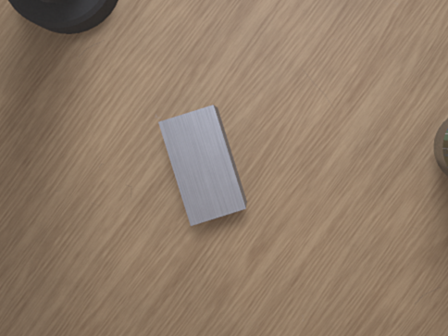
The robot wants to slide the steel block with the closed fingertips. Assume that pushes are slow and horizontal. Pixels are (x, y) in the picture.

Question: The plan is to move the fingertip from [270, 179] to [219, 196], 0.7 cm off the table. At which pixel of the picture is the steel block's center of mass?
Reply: [204, 163]

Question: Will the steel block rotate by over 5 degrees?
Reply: Yes.
